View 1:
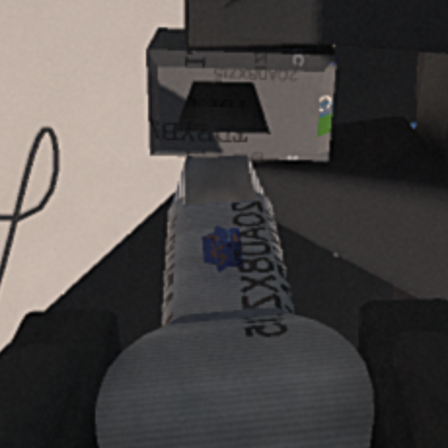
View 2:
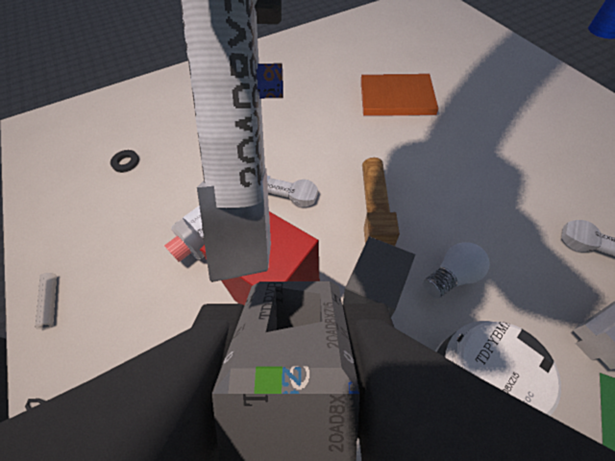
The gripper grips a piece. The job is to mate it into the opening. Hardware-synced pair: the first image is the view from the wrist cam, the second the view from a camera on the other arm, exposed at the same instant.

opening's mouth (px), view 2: [296, 306]
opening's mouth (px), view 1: [223, 107]
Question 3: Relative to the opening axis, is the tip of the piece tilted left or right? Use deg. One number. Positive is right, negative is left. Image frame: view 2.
1
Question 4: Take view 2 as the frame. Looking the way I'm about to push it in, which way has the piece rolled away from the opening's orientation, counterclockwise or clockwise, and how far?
Counterclockwise, 4°.
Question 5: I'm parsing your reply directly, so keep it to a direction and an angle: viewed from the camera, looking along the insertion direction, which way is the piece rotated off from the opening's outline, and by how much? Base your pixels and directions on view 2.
counterclockwise 4°
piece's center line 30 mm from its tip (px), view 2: [226, 61]
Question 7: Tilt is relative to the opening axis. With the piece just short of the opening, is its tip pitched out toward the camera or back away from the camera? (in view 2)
Back away from the camera
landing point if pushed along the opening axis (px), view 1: [220, 155]
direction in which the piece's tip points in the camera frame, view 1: [-0.11, -0.41, 0.91]
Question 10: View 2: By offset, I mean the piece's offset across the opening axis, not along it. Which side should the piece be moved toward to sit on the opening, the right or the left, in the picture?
right
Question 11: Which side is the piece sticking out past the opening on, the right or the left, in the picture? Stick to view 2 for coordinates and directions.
left
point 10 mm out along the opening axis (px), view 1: [219, 131]
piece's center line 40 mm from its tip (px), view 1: [232, 365]
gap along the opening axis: 0.0088 m
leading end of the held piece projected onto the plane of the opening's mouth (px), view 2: [247, 305]
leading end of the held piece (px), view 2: [244, 259]
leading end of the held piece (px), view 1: [217, 179]
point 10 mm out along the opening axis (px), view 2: [295, 253]
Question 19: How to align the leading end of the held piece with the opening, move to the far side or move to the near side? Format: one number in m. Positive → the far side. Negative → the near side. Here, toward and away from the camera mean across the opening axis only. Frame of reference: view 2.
-0.0014
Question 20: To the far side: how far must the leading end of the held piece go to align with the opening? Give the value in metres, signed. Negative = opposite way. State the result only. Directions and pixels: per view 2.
-0.0014
